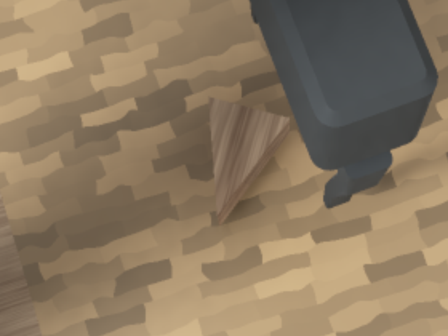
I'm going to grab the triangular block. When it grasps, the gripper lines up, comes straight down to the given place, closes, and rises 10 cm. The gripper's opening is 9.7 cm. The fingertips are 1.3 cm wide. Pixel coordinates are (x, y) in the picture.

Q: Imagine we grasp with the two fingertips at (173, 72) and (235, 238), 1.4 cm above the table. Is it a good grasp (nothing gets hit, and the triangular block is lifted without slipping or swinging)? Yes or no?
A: Yes
